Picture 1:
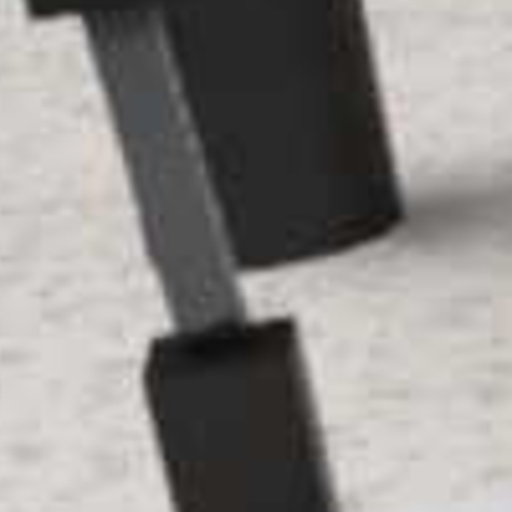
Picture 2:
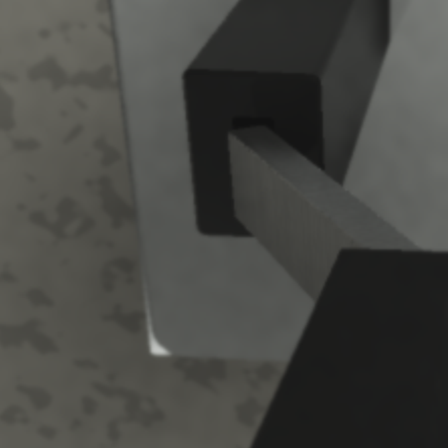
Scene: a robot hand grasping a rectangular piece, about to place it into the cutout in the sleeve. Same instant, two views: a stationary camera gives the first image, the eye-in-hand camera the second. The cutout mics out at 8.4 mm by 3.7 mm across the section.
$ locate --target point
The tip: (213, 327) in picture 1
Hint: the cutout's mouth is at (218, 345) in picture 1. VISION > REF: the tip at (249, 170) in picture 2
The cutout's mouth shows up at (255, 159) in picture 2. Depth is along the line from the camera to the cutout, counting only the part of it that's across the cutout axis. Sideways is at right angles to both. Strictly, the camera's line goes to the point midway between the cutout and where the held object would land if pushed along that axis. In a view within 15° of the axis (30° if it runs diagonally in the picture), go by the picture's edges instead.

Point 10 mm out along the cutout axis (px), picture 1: (199, 265)
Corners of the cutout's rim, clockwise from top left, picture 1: (182, 344), (257, 332), (255, 346), (180, 358)
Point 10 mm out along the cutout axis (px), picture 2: (227, 216)
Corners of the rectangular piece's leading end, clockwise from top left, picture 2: (227, 130), (264, 124), (271, 209), (234, 217)
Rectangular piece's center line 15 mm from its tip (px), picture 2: (310, 227)
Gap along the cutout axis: 2.3 mm
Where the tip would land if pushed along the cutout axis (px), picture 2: (255, 158)
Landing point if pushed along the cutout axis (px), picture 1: (218, 345)

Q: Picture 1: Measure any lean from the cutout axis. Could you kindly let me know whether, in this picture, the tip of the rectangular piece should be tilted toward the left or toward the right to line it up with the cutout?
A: The tip should be tilted toward the left.

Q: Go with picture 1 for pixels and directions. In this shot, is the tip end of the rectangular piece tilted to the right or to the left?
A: It's tilted to the right.

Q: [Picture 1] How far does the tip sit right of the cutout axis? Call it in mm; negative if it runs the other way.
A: -0.1

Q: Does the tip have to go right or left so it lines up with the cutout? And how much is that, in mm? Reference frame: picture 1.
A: Right, 0.1 mm

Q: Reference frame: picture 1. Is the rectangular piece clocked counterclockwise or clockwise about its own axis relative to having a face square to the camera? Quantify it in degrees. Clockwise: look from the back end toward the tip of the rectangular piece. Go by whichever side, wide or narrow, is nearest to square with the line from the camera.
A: Hard to tell from this view: somewhere between 29° clockwise and 4° counterclockwise. A closer look or another angle would help.

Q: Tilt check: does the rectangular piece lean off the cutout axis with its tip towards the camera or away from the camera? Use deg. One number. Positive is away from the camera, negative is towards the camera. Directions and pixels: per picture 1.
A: -33

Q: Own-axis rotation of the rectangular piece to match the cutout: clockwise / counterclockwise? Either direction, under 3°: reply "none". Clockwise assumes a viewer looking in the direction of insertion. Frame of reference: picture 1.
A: none

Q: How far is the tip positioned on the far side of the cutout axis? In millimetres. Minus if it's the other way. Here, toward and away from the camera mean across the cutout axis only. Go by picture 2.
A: -0.1
